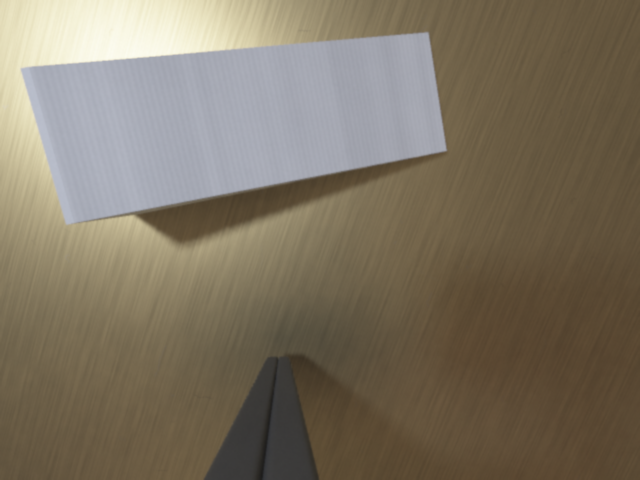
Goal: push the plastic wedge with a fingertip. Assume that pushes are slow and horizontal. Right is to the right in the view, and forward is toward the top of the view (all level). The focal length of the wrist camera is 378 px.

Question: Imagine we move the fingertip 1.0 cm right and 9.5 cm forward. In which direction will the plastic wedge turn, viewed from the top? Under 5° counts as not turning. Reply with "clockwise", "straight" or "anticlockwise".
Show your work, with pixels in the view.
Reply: The push goes from (278, 361) to (309, 52).
In the view, it goes mostly up.
The center of mass is at (223, 131).
The push's line passes right of the center of mass.
Pushing up, right of the center of mass, turns it counterclockwise.
Answer: anticlockwise

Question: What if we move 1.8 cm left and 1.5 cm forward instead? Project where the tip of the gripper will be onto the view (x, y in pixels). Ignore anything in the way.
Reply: (219, 316)
